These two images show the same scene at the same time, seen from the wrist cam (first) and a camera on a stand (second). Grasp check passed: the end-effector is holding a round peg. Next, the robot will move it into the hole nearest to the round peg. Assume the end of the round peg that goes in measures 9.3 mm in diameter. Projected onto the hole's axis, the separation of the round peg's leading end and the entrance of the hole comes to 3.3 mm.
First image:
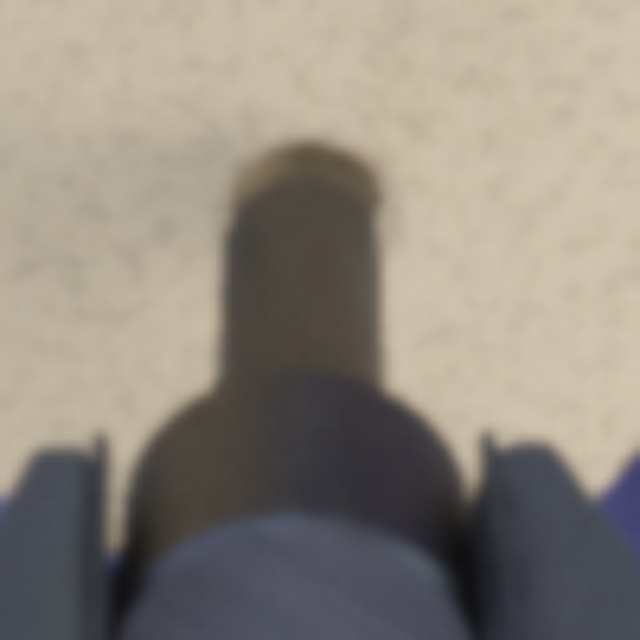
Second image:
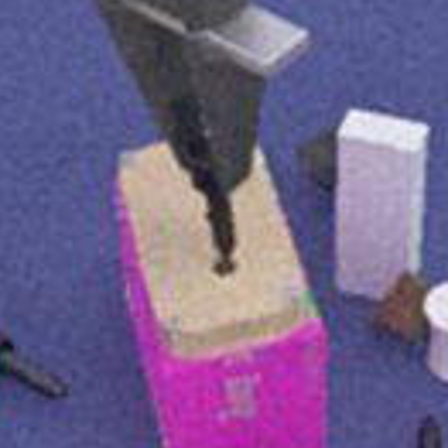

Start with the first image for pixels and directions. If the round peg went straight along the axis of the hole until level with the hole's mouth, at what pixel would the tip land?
(300, 177)
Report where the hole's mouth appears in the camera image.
(306, 215)
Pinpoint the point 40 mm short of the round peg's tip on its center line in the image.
(296, 590)
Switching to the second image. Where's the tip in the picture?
(227, 254)
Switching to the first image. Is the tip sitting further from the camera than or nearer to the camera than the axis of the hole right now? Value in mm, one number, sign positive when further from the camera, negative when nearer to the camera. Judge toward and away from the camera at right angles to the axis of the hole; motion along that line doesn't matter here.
-3
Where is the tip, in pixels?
(302, 207)
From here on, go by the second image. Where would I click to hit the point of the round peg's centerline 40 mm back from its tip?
(212, 166)
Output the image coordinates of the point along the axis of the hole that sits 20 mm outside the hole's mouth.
(215, 226)
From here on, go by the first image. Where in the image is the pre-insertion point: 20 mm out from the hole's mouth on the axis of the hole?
(322, 408)
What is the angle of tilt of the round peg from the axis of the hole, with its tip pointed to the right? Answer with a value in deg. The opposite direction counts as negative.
+2
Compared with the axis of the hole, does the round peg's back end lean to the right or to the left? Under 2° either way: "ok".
left
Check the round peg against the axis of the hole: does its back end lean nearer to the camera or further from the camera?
nearer
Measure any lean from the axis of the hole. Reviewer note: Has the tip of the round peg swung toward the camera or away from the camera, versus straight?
The tip has swung 5° away from the camera.
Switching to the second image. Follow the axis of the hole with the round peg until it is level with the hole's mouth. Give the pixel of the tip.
(228, 260)
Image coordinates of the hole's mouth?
(224, 265)
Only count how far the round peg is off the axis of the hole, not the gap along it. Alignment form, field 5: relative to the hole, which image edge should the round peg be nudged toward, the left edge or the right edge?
Left edge
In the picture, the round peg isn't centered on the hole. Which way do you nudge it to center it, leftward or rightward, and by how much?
Leftward, 2 mm
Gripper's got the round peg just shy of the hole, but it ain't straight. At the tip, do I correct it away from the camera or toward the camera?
Away
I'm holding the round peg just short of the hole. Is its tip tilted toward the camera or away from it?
Toward the camera.
